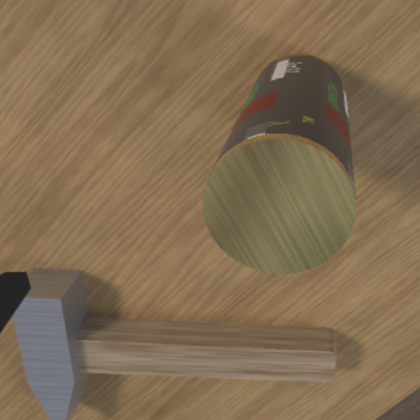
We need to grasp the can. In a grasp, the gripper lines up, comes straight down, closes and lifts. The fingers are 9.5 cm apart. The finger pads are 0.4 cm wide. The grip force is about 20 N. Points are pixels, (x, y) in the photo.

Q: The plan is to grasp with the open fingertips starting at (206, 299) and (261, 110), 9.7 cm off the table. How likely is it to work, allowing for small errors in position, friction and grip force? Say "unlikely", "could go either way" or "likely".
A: unlikely
